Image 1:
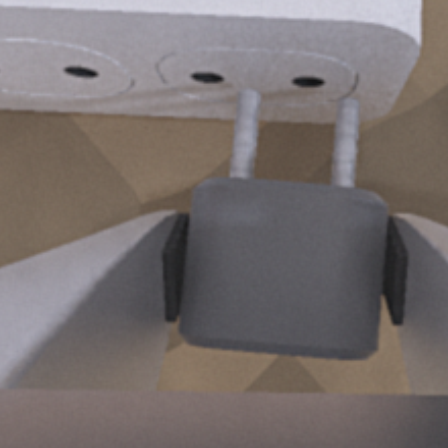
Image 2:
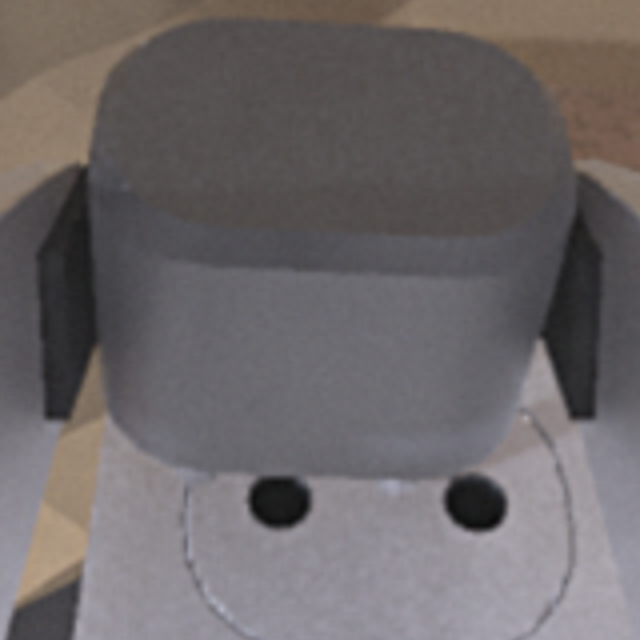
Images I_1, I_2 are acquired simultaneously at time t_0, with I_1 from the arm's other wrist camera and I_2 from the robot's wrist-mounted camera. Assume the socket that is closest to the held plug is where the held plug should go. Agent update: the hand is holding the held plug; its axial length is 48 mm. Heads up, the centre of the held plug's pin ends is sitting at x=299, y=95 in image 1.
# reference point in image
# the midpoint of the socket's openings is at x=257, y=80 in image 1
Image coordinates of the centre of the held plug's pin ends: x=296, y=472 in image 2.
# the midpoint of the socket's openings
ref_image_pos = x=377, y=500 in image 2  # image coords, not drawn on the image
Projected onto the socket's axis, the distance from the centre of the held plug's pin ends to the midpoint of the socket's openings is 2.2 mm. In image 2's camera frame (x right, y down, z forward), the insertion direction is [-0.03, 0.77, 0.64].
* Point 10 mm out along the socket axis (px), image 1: x=255, y=131
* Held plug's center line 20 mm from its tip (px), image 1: x=290, y=199
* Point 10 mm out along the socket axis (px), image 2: x=384, y=443
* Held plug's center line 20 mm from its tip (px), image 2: x=310, y=347
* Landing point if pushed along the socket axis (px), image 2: x=295, y=485
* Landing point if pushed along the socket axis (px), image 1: x=299, y=84

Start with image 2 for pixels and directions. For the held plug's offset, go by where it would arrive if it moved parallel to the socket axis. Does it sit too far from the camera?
Yes.

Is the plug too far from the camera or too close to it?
Too far from the camera, by 0.9 mm.

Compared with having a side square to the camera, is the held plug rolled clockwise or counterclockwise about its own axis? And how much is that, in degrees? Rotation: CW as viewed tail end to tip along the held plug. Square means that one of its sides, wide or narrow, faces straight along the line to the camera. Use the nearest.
5° counterclockwise

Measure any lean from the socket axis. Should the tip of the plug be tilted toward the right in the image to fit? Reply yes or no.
yes

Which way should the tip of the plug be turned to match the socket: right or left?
Right

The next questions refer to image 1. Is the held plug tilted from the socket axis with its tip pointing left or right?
Right

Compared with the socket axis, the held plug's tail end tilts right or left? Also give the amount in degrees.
2° left
